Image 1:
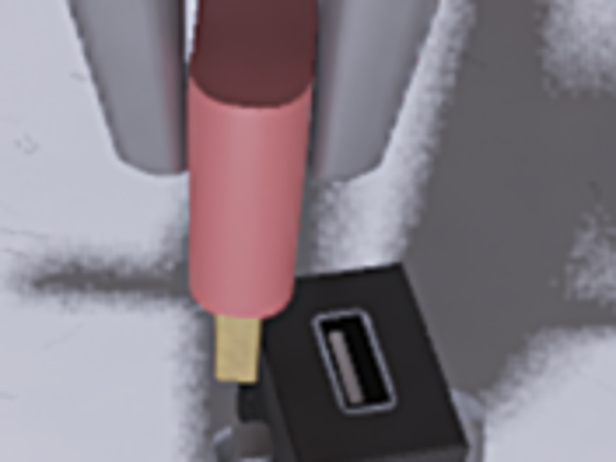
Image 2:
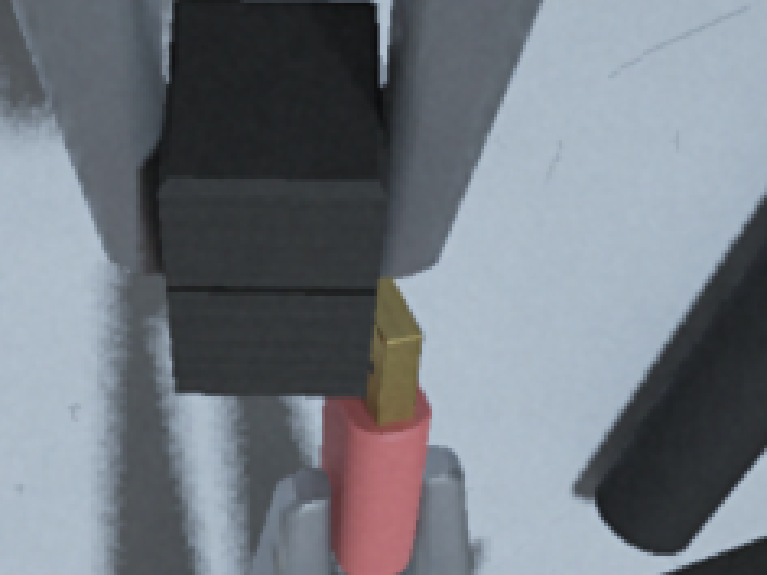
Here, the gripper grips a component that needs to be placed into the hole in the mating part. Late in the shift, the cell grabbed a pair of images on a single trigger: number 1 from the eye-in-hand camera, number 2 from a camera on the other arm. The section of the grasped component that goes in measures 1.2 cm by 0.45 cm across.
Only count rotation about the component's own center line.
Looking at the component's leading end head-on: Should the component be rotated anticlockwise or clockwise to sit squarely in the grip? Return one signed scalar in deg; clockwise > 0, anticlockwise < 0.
3
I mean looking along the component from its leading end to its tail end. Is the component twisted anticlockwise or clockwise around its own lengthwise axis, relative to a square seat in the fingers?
Anticlockwise
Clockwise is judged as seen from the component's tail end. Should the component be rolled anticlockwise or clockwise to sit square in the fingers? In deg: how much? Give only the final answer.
Anticlockwise, 3°
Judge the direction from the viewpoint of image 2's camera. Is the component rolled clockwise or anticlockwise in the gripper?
Anticlockwise
